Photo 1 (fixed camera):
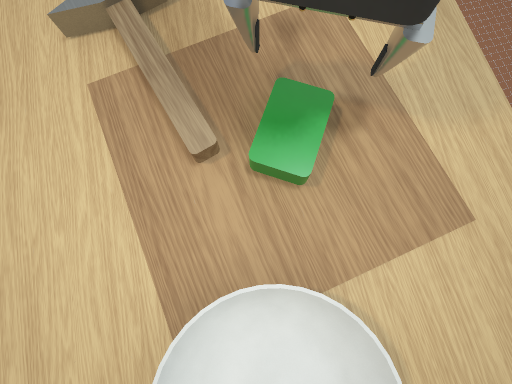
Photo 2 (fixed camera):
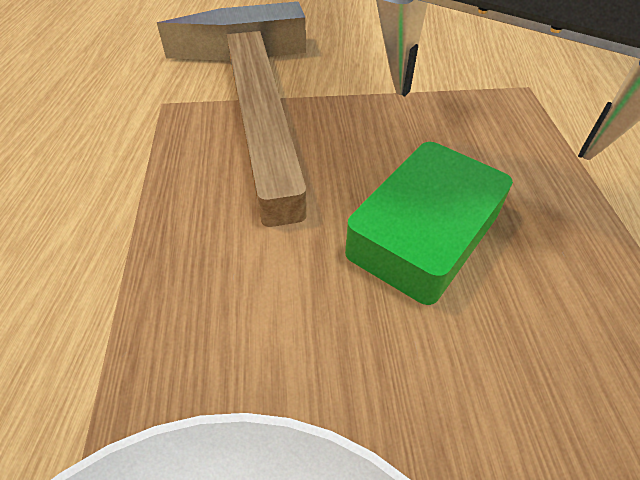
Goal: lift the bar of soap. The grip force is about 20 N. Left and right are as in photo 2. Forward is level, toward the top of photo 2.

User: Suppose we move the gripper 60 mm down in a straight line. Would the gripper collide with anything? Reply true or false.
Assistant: true
